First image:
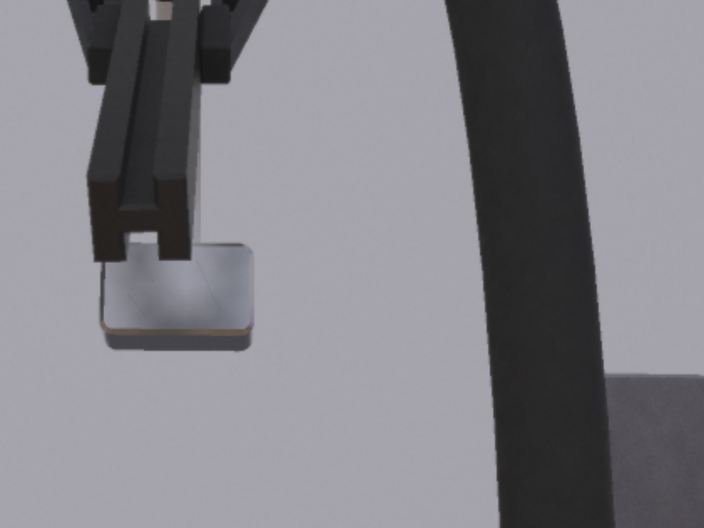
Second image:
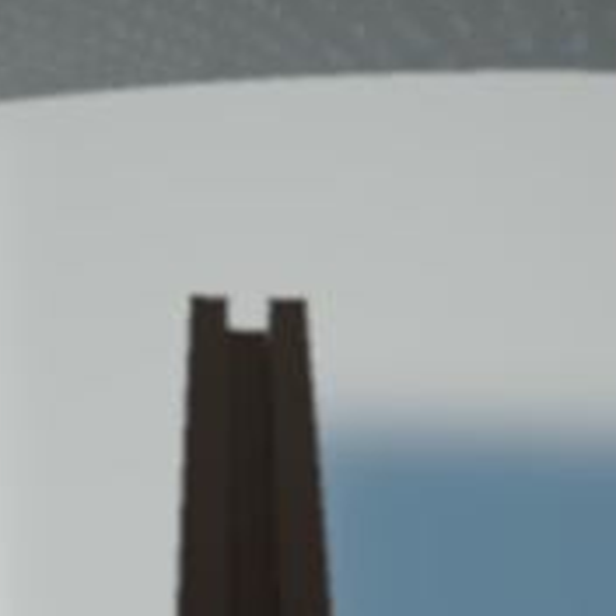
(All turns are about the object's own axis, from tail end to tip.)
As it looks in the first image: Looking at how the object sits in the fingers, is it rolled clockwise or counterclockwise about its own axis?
counterclockwise
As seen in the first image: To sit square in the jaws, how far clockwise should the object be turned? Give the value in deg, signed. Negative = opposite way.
+2
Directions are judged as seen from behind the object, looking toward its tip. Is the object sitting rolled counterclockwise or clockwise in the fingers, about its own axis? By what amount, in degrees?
2° clockwise
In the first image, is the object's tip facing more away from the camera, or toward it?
toward
